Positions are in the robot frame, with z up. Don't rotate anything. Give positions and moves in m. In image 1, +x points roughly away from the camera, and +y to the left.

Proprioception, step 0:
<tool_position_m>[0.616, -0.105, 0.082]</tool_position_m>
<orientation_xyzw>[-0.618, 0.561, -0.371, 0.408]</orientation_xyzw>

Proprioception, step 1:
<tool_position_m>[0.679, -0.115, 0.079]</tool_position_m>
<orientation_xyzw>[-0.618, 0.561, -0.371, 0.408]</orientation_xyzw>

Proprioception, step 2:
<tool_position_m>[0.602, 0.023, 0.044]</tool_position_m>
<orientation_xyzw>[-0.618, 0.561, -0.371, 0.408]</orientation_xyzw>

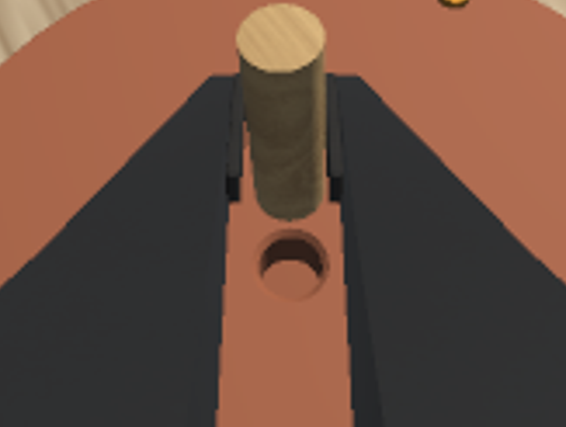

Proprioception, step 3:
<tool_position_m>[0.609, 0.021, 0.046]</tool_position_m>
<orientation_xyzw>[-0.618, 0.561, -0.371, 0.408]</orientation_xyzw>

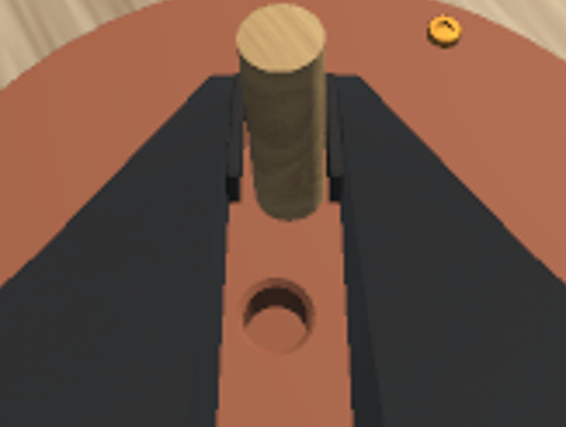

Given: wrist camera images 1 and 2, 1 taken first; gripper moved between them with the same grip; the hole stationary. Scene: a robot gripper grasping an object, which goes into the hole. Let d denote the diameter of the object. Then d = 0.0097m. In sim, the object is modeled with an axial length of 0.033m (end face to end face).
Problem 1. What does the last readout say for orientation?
[-0.618, 0.561, -0.371, 0.408]
